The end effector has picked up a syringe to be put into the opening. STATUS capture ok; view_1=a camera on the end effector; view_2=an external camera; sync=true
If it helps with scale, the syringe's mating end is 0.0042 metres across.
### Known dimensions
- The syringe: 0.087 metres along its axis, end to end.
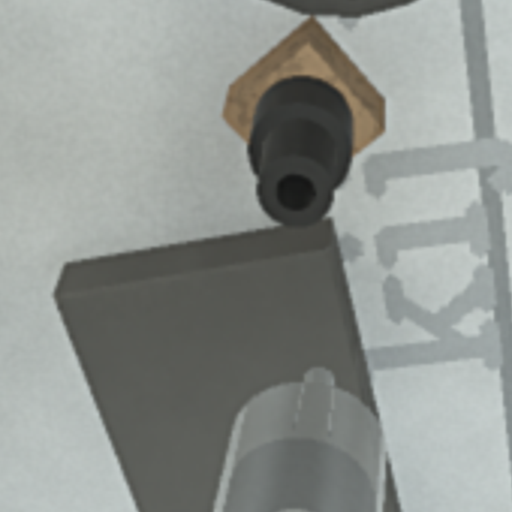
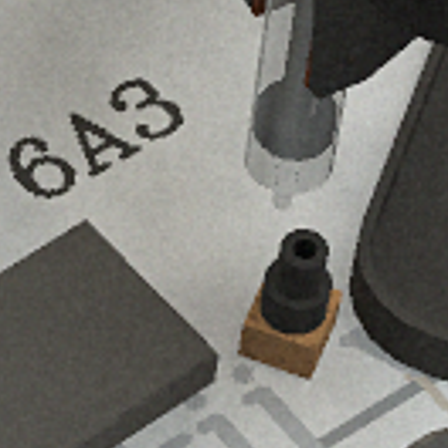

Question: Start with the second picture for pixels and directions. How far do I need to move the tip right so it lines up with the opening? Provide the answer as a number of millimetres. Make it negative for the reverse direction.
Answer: +5.9
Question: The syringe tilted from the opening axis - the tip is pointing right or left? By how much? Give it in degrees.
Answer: right, 1 degree
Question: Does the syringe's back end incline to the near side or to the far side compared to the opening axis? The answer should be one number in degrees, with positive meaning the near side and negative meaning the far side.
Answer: -2
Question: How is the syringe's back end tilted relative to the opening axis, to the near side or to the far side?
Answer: far side
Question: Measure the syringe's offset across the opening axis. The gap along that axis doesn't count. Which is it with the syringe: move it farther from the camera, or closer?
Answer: Move it farther from the camera, 9.6 mm.
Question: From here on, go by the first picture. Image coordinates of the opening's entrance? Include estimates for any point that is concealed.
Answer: [295, 192]
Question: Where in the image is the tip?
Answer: [319, 379]
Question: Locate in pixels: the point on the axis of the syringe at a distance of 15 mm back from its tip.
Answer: [307, 457]
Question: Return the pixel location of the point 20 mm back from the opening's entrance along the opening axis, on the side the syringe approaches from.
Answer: [285, 272]
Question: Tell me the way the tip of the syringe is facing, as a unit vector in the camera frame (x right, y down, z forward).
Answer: [0.04, -0.62, 0.78]
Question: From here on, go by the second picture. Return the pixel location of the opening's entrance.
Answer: [304, 248]
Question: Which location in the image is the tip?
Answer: [281, 204]
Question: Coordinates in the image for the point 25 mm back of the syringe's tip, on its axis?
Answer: [295, 119]
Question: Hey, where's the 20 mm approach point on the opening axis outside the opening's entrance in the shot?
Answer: [316, 188]
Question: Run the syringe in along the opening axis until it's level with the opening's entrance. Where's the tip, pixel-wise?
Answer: [267, 281]
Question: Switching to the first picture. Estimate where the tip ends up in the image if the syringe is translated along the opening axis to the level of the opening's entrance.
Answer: [327, 269]
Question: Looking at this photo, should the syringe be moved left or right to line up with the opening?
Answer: It should be moved left.
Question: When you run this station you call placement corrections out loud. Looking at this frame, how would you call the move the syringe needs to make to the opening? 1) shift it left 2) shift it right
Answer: 1
